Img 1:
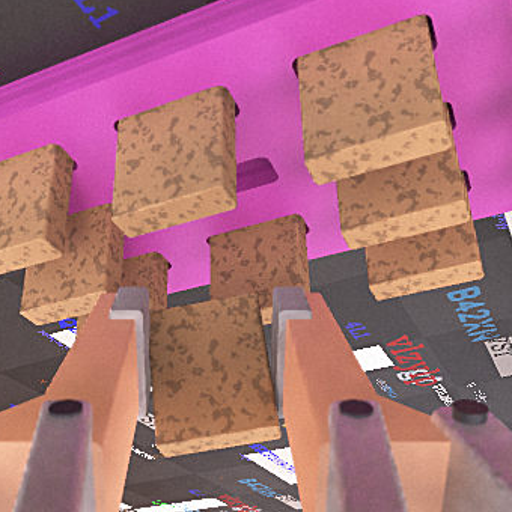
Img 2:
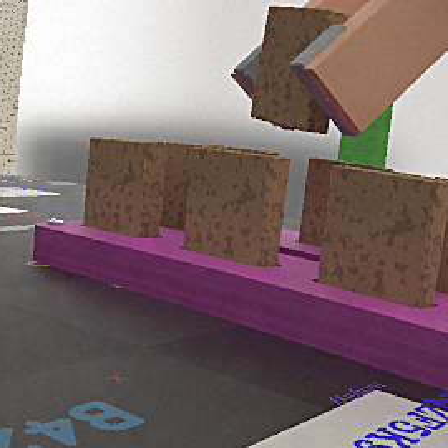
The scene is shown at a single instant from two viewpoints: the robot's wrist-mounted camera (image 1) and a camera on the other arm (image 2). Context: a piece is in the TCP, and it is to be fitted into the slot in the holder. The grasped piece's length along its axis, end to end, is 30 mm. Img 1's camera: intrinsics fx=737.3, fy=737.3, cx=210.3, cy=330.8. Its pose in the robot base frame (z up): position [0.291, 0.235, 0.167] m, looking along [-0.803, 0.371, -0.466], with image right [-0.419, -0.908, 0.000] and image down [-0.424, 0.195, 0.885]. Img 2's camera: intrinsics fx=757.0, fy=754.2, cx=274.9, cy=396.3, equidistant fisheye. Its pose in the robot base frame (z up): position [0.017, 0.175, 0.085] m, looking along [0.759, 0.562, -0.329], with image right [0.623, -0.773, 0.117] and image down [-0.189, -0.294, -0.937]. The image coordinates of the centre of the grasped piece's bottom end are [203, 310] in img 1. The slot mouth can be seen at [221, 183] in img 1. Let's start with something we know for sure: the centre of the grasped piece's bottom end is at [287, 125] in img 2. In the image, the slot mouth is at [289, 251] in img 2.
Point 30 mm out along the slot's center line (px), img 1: [221, 296]
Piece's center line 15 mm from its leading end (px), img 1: [211, 373]
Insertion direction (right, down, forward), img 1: [0.00, -0.88, 0.47]
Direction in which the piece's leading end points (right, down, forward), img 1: [-0.11, -0.88, 0.46]
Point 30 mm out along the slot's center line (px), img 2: [303, 133]
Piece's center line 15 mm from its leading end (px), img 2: [297, 66]
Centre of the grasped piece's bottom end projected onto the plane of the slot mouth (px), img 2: [272, 248]
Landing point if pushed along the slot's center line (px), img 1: [204, 191]

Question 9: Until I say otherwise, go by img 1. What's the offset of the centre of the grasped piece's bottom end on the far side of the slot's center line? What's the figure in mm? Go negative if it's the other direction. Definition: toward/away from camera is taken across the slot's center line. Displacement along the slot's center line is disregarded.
+2.8

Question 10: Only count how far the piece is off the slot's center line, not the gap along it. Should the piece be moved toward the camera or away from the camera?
toward the camera

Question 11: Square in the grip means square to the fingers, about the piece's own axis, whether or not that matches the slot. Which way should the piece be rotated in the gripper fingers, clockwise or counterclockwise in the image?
Clockwise

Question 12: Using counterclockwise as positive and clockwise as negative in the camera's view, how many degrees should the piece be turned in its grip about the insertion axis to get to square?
-10°

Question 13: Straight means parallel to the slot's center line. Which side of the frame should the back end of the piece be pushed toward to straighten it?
Left

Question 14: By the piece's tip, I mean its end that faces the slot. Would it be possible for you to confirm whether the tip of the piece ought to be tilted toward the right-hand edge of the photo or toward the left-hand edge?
It ought to be tilted toward the right-hand edge.

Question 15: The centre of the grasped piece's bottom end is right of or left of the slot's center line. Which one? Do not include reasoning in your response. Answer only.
Left

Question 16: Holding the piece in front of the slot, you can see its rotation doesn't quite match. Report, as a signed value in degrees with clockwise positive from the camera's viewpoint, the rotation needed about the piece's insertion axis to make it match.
-15 degrees

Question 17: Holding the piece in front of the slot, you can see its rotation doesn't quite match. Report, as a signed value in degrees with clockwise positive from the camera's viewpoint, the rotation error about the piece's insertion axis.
+15 degrees

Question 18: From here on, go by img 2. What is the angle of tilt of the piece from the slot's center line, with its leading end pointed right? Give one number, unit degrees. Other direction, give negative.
-3
